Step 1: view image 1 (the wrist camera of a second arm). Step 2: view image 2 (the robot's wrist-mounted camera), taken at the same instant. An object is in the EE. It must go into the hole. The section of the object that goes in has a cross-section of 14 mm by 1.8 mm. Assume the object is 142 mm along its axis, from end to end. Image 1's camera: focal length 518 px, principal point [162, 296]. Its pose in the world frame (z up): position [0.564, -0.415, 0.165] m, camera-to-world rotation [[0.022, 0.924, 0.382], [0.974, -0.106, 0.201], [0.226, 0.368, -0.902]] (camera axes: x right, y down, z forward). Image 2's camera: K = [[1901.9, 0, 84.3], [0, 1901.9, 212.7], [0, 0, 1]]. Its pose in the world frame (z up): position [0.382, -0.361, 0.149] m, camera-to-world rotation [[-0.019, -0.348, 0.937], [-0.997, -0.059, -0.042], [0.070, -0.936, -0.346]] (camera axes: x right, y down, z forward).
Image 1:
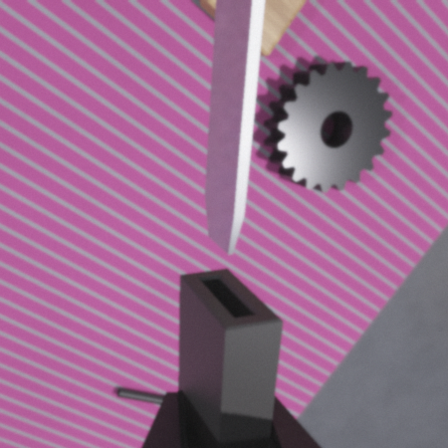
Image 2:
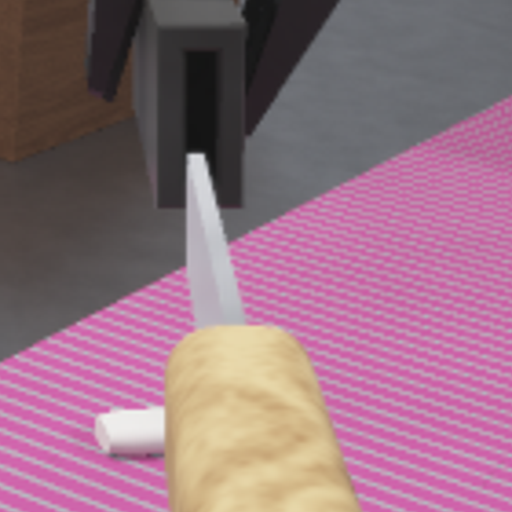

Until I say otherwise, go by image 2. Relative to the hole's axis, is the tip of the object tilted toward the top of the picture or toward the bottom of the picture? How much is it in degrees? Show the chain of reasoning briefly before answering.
Tip at [191, 196]
50 mm back along its center line: [220, 334]
If it were straight, that would be at [233, 338]
The difference has a component of 3.7 px toward the top of the picture
At about 10.18 px/mm, that's 3.7 / 10.18 = 0.4 mm
Its back end leans asin(0.4 / 50) = 0° that way
Answer: 0°
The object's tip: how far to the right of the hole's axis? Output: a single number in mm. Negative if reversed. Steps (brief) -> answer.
Tip at [191, 196], hole at [201, 117]
Gap along the axis ≈ 6.5 mm
Pushed straight in, it lands at [186, 181]
Its miss has a component of 13.1 px left
Scale that way ≈ 8.26 px/mm
Offset = 13.1 / 8.26 = 1.6 mm
Answer: -1.6
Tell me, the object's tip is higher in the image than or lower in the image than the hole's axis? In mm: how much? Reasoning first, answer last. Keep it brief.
Tip at [191, 196], hole at [201, 117]
Gap along the axis ≈ 6.5 mm
Pushed straight in, it lands at [186, 181]
Its miss has a component of 64.1 px toward the bottom of the picture
Scale that way ≈ 8.04 px/mm
Offset = 64.1 / 8.04 = 8.0 mm
Answer: lower, 8.0 mm
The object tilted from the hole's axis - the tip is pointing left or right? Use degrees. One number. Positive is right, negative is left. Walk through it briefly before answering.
Tip at [191, 196]
50 mm back along its center line: [220, 334]
If it were straight, that would be at [233, 338]
The difference has a component of 12.4 px left
At about 10.76 px/mm, that's 12.4 / 10.76 = 1.2 mm
Its back end leans asin(1.2 / 50) = 1° that way, so its tip points right
Answer: 1
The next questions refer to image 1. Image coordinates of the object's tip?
[220, 245]
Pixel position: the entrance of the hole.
[227, 294]
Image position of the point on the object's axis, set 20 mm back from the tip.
[228, 138]
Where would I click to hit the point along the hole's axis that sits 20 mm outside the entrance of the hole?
[233, 187]
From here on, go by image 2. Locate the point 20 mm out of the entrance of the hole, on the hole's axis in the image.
[216, 158]
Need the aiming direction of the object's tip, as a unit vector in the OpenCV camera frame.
[0.00, -0.27, 0.96]
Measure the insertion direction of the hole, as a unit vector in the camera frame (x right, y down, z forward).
[-0.02, -0.27, 0.96]
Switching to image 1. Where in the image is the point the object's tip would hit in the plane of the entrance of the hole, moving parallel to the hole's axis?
[218, 276]
